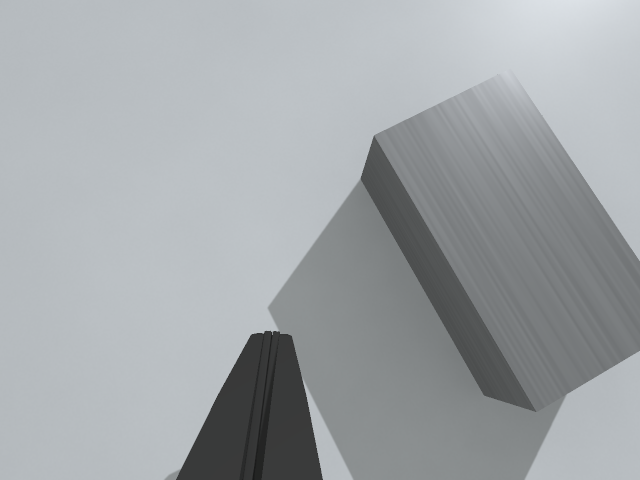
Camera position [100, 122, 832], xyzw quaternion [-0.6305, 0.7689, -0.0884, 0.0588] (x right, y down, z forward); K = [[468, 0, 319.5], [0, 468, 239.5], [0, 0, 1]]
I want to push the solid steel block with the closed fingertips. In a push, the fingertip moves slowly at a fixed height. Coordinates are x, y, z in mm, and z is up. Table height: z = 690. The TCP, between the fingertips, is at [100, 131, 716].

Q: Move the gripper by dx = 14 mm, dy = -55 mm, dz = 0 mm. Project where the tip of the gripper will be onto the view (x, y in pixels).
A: [477, 247]

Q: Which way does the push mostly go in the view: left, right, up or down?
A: right

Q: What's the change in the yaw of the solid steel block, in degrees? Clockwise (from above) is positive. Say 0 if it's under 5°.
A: 0
